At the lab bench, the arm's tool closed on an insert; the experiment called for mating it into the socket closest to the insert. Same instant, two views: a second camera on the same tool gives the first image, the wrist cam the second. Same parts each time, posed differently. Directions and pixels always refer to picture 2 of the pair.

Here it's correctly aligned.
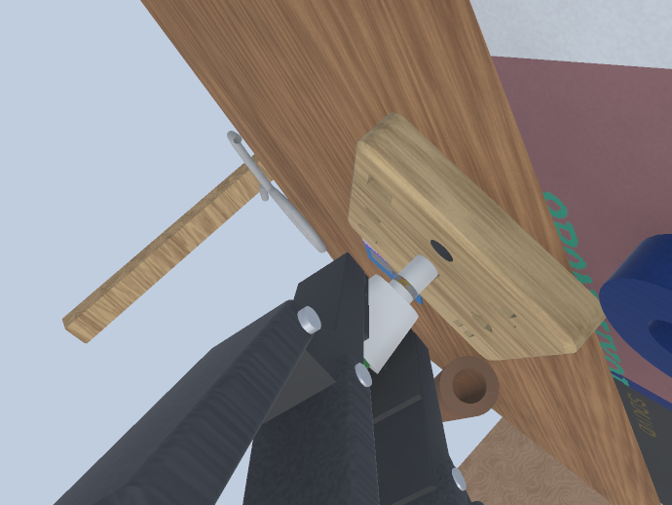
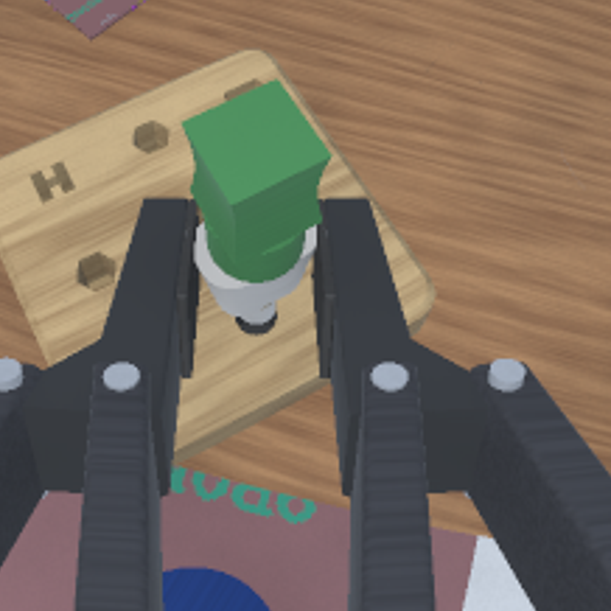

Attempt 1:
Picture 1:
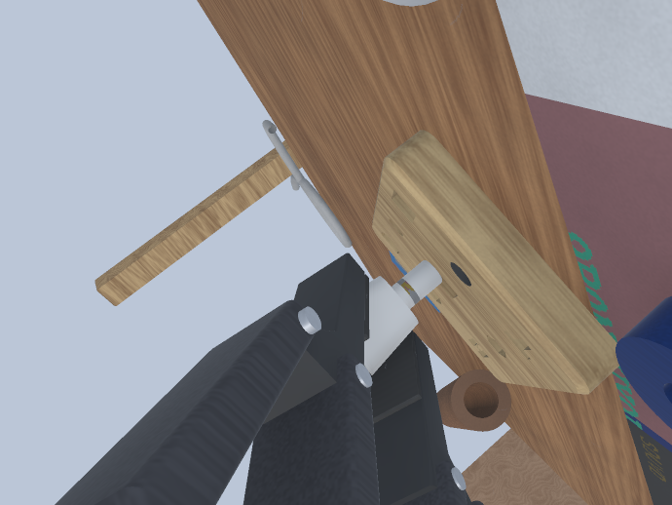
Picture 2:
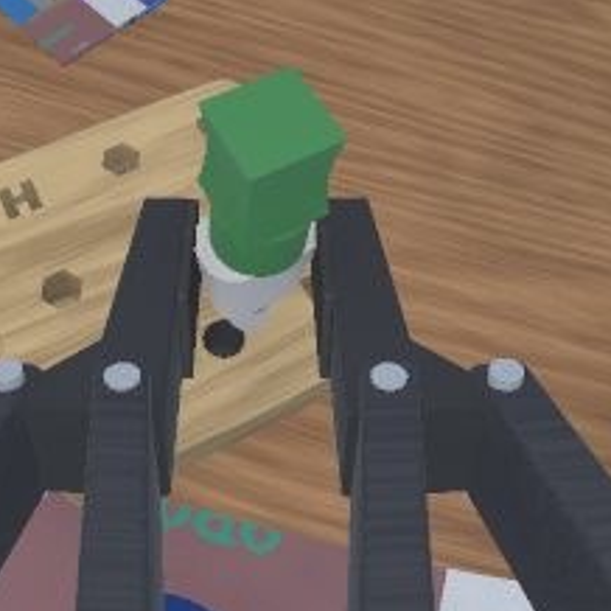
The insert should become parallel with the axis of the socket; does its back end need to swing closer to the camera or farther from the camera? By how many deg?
Farther, 0.7°

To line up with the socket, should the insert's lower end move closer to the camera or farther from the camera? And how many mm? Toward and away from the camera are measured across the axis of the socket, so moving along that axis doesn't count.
Closer, 3.6 mm

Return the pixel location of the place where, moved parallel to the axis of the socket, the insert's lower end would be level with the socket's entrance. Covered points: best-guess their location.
[246, 324]
